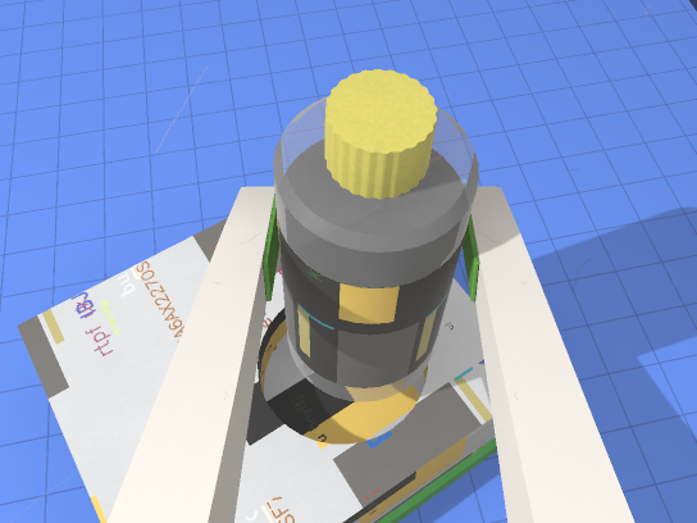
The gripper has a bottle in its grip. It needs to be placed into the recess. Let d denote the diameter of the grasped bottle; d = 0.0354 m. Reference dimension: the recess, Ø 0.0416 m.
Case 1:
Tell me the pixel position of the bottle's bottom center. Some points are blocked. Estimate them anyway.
(361, 333)

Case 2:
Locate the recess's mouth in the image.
(342, 358)

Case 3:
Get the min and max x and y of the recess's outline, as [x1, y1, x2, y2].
[258, 284, 427, 444]

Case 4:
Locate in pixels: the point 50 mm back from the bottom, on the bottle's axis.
(371, 219)

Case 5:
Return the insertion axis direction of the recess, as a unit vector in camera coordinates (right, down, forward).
[0.00, 0.61, 0.79]

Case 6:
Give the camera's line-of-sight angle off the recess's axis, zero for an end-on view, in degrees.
24°

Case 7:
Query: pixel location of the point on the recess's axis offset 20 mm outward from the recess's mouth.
(340, 321)

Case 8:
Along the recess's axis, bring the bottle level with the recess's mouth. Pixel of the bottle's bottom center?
(361, 343)

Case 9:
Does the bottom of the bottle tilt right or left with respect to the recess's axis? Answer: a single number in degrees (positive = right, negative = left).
-3

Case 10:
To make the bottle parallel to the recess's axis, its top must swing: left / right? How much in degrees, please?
left, 3°

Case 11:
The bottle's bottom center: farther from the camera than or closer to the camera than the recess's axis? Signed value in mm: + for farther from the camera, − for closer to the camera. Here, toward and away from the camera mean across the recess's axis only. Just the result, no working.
3.8

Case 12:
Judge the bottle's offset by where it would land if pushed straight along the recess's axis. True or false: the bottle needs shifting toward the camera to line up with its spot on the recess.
True

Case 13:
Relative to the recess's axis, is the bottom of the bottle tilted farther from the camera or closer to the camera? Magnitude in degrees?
farther, 1°

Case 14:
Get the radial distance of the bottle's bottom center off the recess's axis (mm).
6.0 mm
